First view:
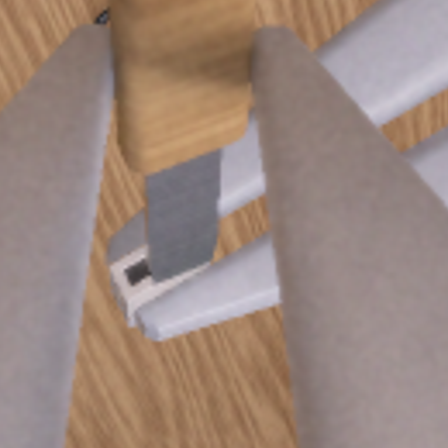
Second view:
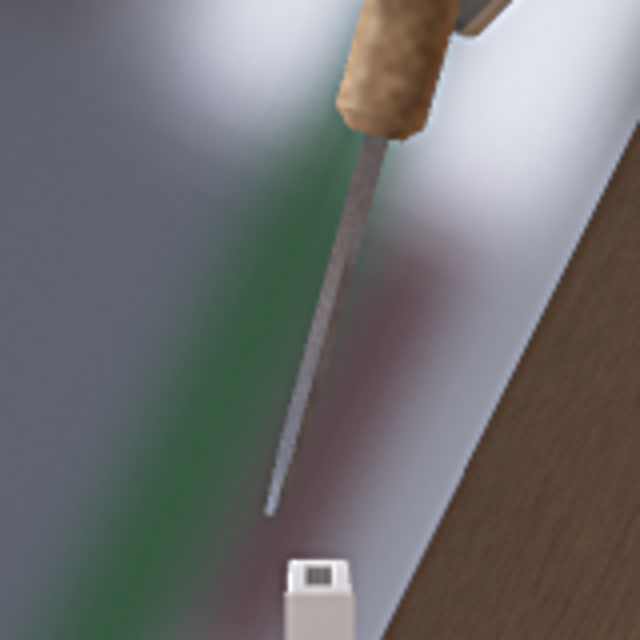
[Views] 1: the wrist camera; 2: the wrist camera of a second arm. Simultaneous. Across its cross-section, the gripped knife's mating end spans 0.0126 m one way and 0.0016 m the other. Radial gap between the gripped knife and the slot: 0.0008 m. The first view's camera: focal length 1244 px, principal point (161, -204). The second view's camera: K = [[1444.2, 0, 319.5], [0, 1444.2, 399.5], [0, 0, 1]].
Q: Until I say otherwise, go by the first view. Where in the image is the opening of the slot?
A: (160, 257)

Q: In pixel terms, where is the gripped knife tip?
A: (182, 271)

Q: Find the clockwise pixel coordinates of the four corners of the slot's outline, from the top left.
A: (122, 270), (189, 230), (198, 245), (131, 285)

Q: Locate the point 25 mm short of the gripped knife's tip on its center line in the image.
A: (182, 200)

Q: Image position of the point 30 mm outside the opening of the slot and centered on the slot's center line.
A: (162, 227)

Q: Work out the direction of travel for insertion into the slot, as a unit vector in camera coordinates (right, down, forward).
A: [-0.01, 0.49, 0.87]

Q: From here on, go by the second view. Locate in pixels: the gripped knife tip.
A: (277, 502)

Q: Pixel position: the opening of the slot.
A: (320, 574)

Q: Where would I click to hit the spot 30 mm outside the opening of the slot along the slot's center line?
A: (320, 318)

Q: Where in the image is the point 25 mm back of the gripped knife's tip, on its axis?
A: (333, 296)

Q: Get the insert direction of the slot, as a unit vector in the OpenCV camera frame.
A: [0.00, 1.00, 0.07]

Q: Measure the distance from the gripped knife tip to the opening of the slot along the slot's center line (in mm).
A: 9

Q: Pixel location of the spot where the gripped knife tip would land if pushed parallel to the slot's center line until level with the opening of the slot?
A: (277, 576)

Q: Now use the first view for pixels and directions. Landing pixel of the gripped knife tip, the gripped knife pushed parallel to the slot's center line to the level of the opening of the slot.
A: (181, 279)

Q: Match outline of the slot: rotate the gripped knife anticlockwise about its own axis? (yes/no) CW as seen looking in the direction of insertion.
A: yes

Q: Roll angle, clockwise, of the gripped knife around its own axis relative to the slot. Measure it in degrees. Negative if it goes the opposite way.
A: 7

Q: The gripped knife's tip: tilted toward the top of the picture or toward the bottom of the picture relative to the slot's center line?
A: down

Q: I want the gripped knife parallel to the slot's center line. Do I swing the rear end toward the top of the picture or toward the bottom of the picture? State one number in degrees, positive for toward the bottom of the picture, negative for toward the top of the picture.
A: 17

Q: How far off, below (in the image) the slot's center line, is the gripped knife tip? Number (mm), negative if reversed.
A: 4

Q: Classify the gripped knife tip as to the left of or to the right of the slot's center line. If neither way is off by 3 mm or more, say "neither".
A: right

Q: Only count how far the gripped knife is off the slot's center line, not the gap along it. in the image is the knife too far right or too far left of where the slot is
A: too far right

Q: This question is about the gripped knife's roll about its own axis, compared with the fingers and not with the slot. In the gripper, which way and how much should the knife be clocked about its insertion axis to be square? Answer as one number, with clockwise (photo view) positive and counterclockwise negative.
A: 23°

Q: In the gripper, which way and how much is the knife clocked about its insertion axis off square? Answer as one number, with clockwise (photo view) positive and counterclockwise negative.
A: -23°
